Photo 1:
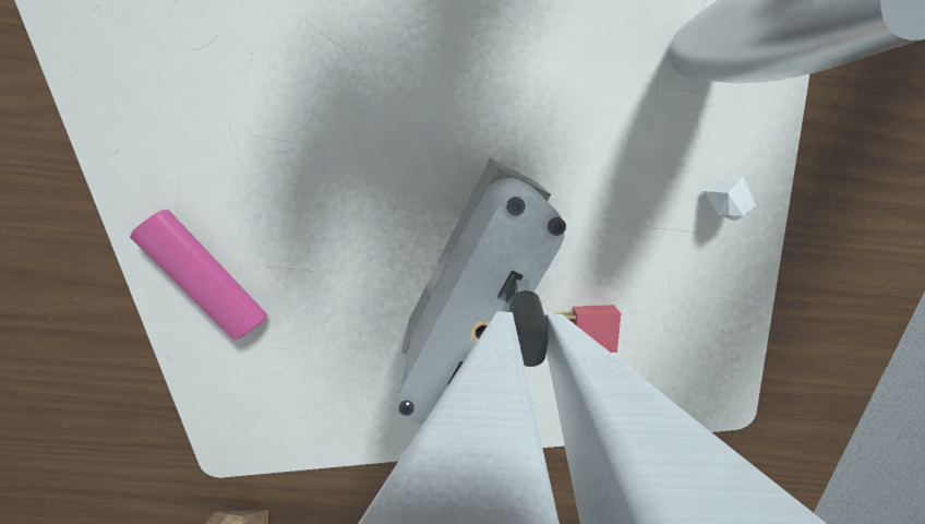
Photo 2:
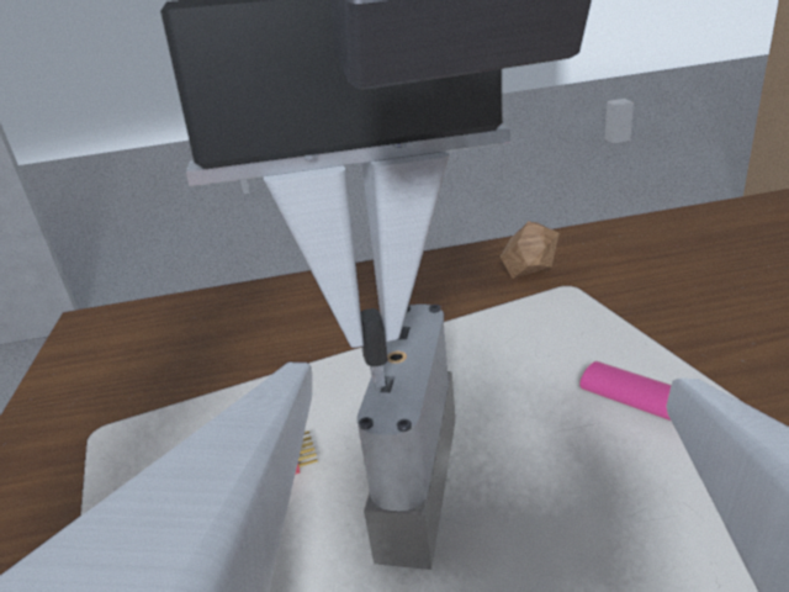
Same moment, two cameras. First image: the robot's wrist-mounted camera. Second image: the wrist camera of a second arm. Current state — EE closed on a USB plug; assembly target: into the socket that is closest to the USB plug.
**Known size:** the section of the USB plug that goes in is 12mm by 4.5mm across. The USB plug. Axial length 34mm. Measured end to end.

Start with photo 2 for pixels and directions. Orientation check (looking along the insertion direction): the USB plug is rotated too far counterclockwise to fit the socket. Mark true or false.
True
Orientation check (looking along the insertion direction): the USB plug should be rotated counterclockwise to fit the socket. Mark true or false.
False
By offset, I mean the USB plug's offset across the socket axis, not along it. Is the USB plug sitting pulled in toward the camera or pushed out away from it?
Pushed out away from the camera, 1.6 mm.
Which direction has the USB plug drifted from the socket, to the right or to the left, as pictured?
It has drifted to the left.
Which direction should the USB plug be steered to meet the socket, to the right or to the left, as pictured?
It should be steered to the right.
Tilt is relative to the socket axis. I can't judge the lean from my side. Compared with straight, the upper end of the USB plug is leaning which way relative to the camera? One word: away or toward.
away
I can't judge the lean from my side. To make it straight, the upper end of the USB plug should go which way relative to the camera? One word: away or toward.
toward
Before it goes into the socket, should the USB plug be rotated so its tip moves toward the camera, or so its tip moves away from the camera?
It should be rotated so its tip moves away from the camera.
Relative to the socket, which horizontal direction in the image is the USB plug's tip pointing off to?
Left
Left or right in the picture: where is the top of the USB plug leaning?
Right
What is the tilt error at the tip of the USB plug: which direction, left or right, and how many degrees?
Left, 2°
